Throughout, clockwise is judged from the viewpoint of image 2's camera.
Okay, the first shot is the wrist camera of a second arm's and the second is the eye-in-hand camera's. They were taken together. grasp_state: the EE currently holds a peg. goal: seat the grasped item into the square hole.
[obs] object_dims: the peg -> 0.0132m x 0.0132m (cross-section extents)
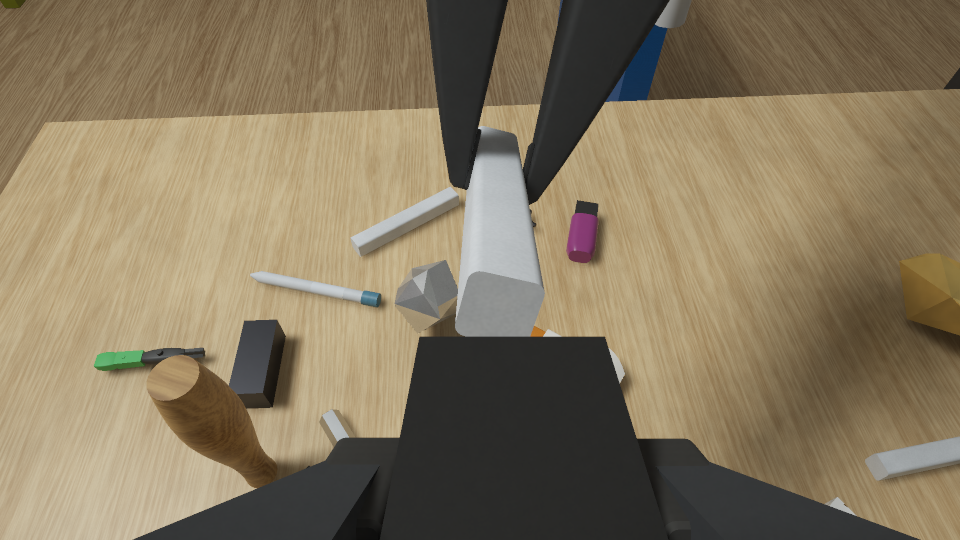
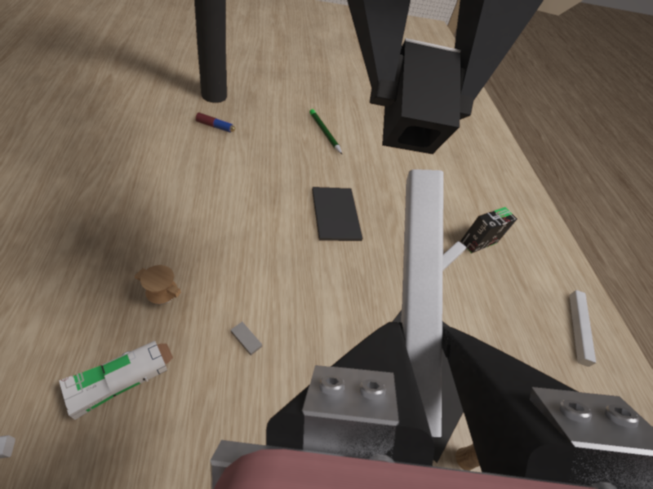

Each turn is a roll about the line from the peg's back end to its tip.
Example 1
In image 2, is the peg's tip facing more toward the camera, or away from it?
Away
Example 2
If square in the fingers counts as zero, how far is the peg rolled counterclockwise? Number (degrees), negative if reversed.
0
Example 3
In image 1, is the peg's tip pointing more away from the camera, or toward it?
Toward
